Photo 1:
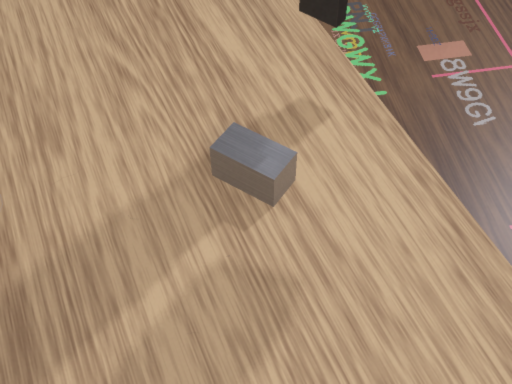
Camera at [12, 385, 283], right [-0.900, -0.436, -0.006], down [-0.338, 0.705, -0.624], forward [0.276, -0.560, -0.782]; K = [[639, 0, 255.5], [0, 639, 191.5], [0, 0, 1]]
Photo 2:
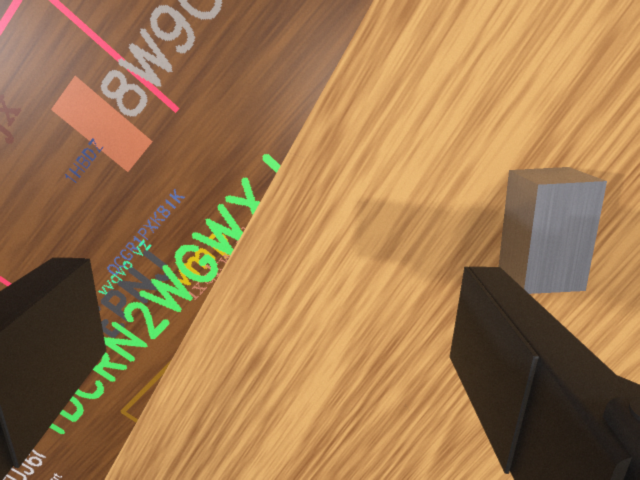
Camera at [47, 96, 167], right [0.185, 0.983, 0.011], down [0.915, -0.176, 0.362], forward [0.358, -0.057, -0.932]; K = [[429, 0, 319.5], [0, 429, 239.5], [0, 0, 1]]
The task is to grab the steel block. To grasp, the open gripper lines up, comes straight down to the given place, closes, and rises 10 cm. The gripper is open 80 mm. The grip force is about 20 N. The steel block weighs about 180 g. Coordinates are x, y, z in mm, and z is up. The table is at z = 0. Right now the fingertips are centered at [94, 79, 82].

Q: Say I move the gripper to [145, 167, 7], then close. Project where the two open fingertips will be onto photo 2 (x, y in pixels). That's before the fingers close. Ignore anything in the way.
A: [429, 285] and [618, 289]

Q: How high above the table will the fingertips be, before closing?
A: 7 mm

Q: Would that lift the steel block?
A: Yes

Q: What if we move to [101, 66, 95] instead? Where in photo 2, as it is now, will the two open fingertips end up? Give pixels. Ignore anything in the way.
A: [19, 381] and [413, 387]

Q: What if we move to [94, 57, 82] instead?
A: [5, 323] and [359, 329]
